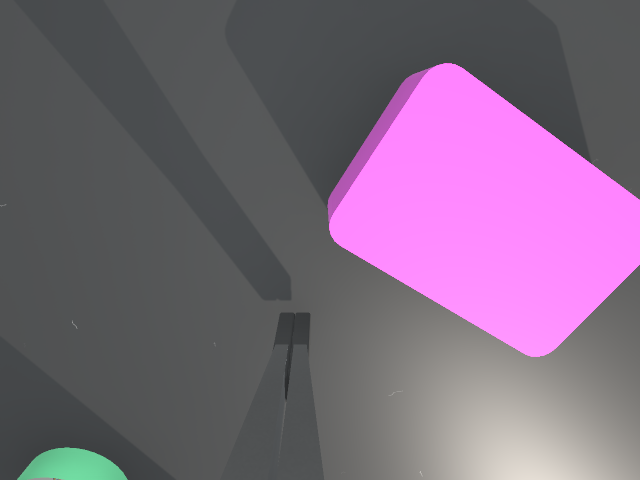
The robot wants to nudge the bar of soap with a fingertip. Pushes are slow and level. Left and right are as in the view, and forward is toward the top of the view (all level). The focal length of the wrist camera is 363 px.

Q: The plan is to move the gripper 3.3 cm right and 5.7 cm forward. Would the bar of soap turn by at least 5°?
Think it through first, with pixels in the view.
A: The push goes from (295, 323) to (388, 180).
In the view, it goes mostly up.
The center of mass is at (479, 218). Projected to the push's height, it's at (471, 212).
The push's line passes left of the center of mass.
Pushing up, left of the center of mass, turns it clockwise.
Answer: Yes.

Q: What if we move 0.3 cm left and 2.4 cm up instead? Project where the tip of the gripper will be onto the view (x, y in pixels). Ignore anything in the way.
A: (281, 363)

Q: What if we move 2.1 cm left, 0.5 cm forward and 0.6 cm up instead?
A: (238, 320)

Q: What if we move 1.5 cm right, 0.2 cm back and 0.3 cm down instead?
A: (332, 323)

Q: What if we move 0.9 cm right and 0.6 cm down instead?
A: (318, 315)

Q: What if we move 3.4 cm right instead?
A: (381, 323)
